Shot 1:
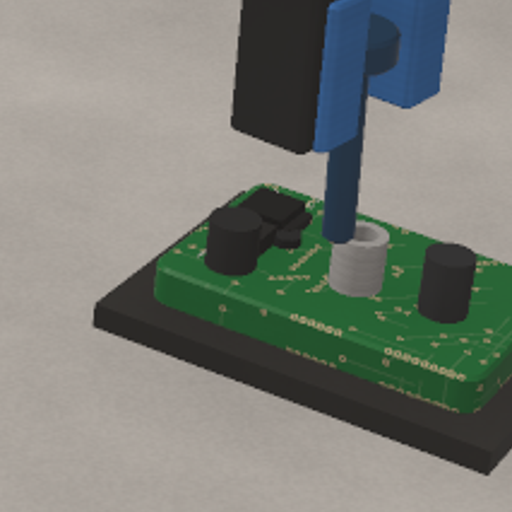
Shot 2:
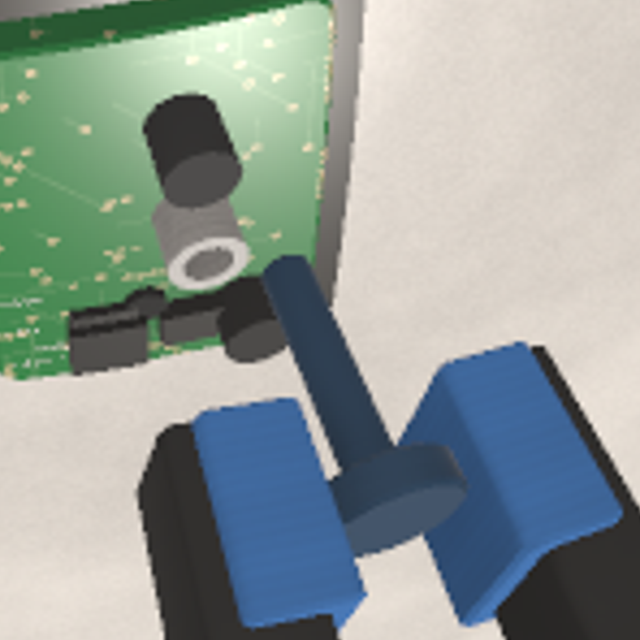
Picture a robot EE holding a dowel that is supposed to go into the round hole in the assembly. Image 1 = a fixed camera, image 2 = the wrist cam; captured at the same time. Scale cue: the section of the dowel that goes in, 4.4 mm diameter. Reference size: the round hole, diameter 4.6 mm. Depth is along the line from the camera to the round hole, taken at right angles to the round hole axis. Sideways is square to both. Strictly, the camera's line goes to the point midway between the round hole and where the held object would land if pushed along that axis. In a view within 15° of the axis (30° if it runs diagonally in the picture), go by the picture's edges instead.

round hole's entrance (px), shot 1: (362, 233)
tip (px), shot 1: (337, 238)
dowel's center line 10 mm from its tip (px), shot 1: (343, 170)
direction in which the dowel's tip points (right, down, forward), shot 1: [-0.05, 0.90, 0.43]
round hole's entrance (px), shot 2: (208, 264)
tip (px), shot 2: (282, 265)
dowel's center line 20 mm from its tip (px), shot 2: (353, 427)
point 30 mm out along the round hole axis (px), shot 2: (295, 520)
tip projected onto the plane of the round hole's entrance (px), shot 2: (277, 253)
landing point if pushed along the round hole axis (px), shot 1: (336, 249)
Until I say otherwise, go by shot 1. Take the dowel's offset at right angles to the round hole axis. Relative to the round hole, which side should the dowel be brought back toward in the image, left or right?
Right
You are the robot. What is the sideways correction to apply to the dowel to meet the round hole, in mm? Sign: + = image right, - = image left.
+3 mm
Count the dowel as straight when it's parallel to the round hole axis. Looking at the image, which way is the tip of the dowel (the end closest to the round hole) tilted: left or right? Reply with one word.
right
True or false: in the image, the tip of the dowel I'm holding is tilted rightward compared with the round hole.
True
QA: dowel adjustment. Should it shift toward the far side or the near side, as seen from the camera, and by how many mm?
Far side, 6 mm
